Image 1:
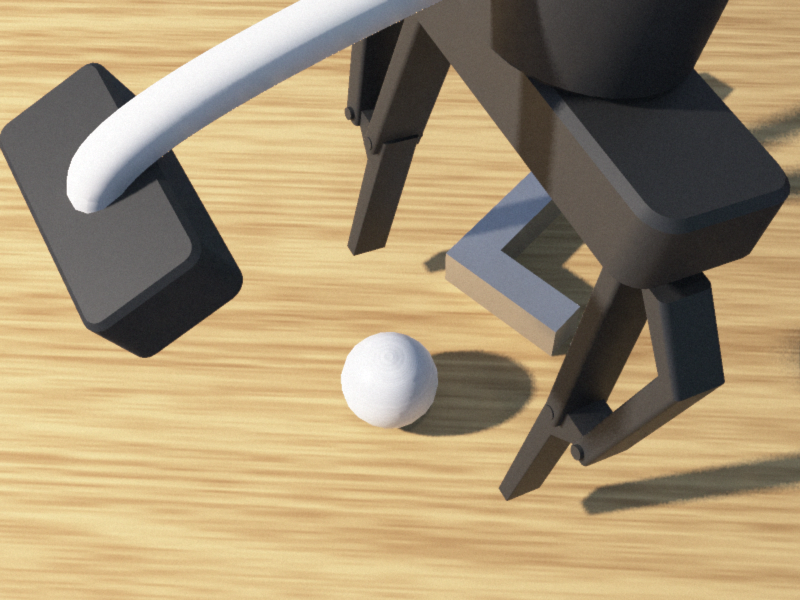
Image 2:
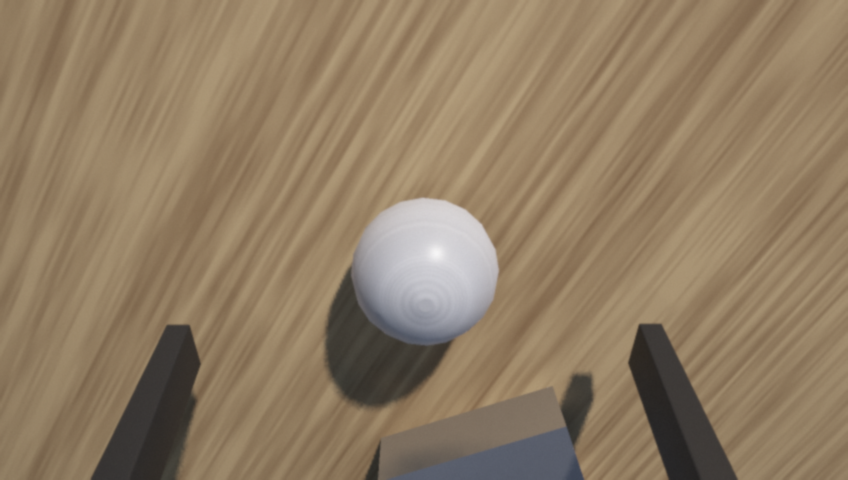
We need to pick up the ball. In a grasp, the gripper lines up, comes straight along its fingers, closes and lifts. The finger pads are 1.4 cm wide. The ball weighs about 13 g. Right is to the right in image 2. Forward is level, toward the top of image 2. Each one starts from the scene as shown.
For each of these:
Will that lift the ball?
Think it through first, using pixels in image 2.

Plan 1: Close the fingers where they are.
Open fingertips: (195, 345) and (633, 344)
Their height above the table: 1.9 cm
Way in: clear.
The fingers overlap it by 0.7 cm from their tips.
They meet a corner or a slope.
That's too steep for friction to hold.
Answer: No

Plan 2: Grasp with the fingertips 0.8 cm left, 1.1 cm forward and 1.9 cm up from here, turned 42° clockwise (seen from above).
Open fingertips: (162, 186) and (553, 479)
Their height above the table: 3.8 cm
Way in: clear.
Between the pads: nothing. They close 0.7 cm short of it.
Answer: No
